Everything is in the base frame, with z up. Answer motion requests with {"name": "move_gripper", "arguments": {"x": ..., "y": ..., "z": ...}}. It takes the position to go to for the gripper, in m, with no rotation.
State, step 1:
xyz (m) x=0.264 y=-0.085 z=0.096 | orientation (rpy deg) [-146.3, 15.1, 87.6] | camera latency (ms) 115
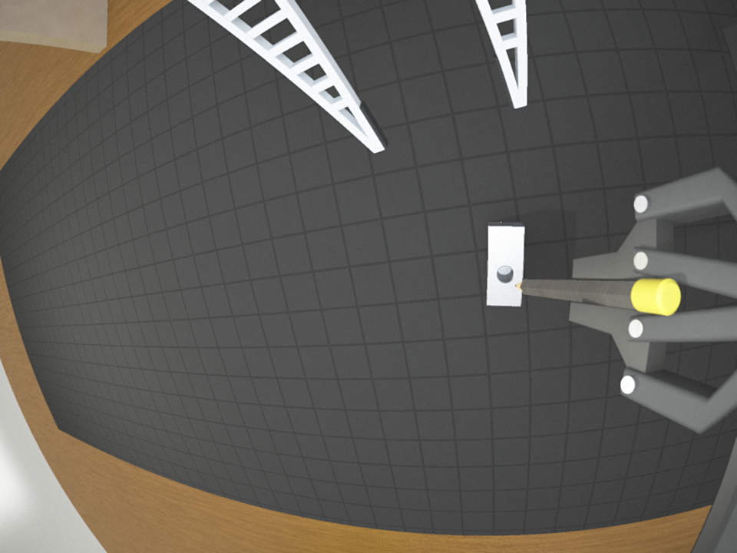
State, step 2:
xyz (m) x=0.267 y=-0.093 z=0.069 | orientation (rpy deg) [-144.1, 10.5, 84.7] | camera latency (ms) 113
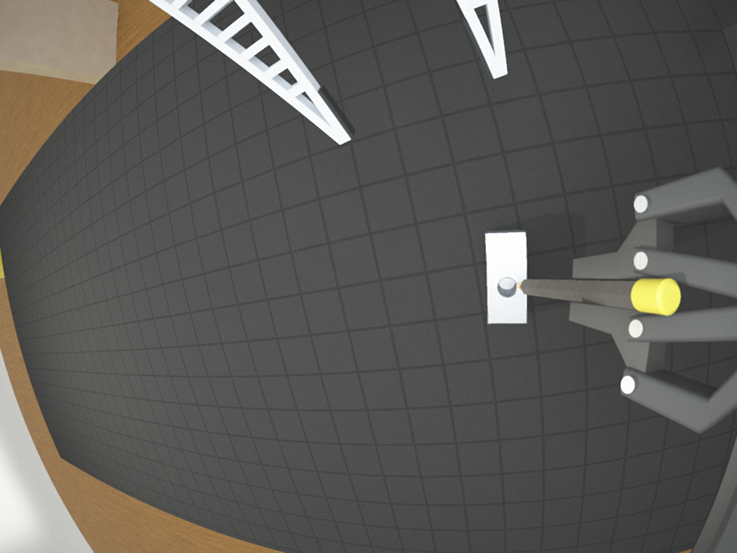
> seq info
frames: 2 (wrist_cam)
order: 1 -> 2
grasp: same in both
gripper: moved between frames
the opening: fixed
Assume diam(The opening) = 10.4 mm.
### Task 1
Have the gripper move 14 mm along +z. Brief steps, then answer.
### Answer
Now at x=0.267 y=-0.093 z=0.069
Move by x=0.000 y=0.000 z=0.014
x: 0.267 + 0.000 = 0.267
y: -0.093 + 0.000 = -0.093
z: 0.069 + 0.014 = 0.083
Final answer: {"name": "move_gripper", "arguments": {"x": 0.267, "y": -0.093, "z": 0.083}}
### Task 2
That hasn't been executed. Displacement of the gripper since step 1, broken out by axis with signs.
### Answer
x=0.003 y=-0.008 z=-0.027
